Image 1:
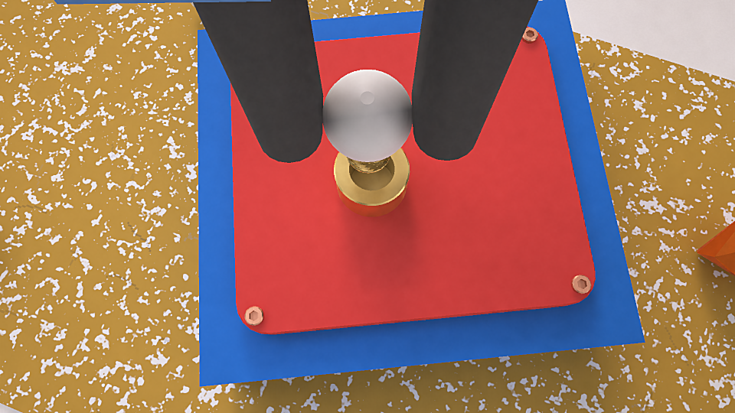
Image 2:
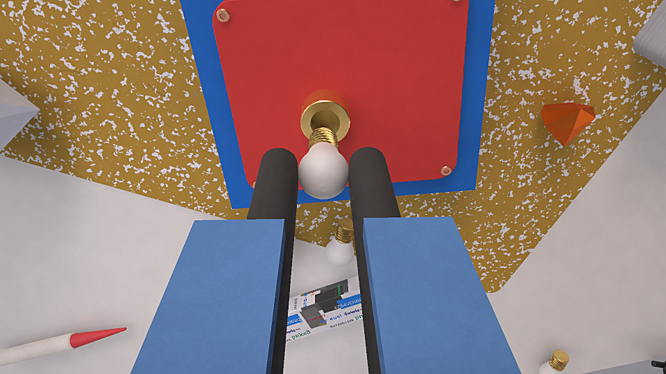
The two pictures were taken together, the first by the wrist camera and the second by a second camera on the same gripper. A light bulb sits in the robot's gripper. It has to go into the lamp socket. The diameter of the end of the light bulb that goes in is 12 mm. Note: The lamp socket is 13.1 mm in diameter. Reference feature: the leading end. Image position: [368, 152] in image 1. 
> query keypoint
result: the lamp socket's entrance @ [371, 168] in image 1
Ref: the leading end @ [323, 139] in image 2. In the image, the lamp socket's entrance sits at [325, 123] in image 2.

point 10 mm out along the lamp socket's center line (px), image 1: [371, 156]
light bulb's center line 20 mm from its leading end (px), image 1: [367, 124]
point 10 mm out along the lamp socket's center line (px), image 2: [325, 134]
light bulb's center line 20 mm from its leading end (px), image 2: [323, 166]
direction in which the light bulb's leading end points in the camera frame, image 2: [-0.02, -0.60, 0.80]
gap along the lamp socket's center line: 13.9 mm
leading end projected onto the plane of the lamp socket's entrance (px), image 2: [323, 124]
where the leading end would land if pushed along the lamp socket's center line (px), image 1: [368, 170]
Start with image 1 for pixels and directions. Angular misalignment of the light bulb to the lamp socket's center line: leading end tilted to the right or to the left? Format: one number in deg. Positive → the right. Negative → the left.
0
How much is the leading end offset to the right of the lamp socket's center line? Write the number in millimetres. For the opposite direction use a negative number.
-0.9
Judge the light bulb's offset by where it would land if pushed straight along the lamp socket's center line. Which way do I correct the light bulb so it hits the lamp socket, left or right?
right
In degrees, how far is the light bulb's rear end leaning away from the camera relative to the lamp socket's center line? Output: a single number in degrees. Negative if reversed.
-4
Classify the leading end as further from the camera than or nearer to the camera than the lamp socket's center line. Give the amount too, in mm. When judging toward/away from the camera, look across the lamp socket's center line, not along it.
nearer, 0.4 mm
